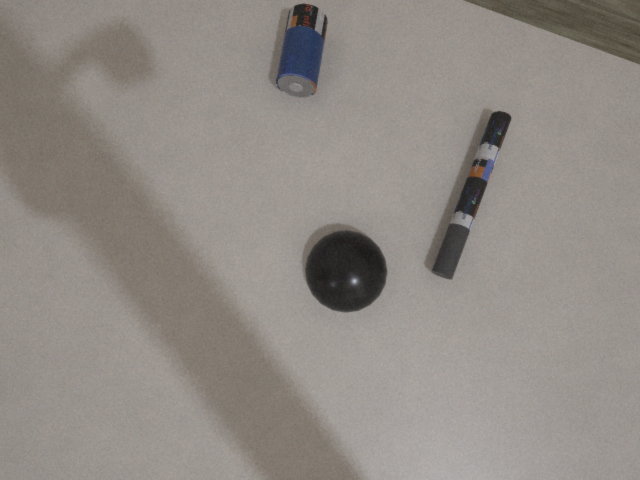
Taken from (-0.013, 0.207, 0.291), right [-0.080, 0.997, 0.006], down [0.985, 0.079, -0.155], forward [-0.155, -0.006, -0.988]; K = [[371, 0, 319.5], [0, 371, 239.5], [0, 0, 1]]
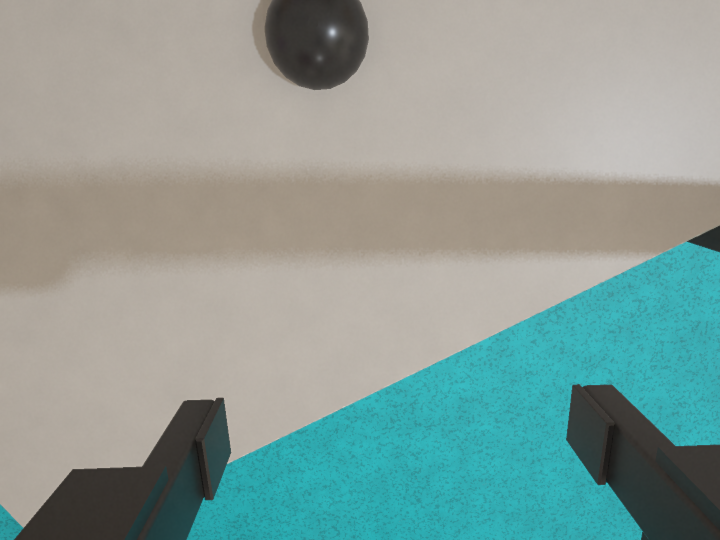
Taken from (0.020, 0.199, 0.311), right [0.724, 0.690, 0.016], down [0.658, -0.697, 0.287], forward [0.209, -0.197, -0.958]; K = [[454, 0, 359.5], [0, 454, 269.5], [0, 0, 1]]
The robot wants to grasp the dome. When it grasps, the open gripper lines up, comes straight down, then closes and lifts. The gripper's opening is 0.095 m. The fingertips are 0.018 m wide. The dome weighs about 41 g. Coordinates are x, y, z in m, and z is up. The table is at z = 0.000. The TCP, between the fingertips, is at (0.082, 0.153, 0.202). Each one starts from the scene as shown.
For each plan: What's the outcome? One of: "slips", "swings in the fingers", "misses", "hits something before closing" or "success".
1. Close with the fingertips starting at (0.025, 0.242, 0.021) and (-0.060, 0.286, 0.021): misses
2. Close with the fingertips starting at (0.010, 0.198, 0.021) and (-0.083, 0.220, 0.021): slips
